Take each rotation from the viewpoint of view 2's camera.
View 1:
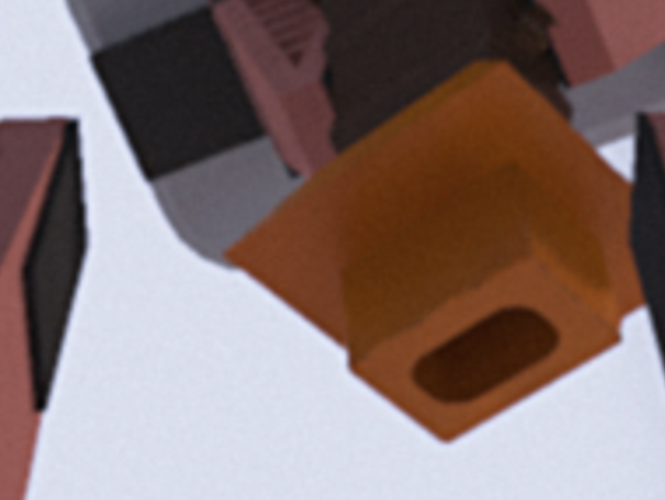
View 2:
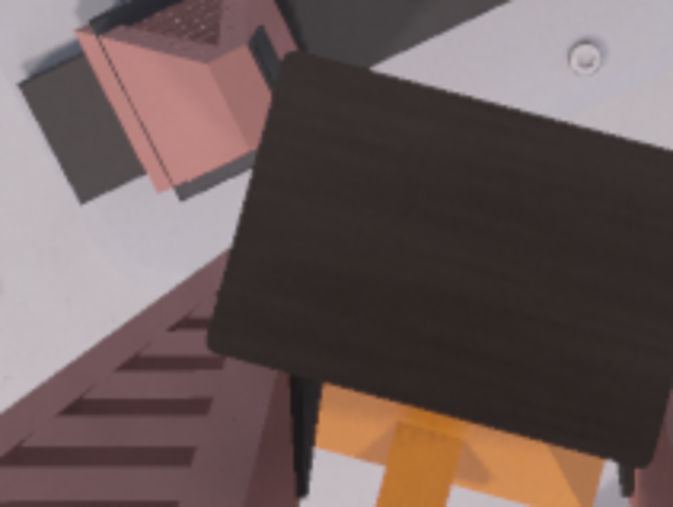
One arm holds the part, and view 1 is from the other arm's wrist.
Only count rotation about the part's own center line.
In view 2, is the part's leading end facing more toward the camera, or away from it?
Away
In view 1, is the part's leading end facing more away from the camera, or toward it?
Toward
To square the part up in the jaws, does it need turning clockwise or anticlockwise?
Anticlockwise
